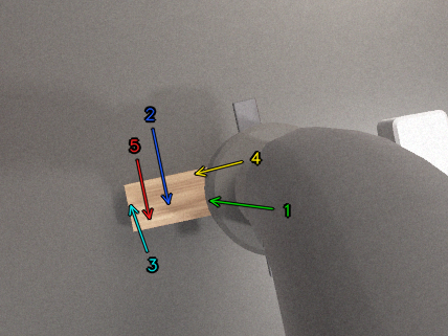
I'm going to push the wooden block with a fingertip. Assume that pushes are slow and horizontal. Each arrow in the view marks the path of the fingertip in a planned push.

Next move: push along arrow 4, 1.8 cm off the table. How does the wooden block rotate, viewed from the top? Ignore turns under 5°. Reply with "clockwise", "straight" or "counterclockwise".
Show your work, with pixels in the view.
The push goes from (242, 161) to (196, 173).
In the view, it goes mostly left.
The center of mass is at (176, 197).
The push's line passes above the center of mass.
Pushing left, above the center of mass, turns it counterclockwise.
Answer: counterclockwise
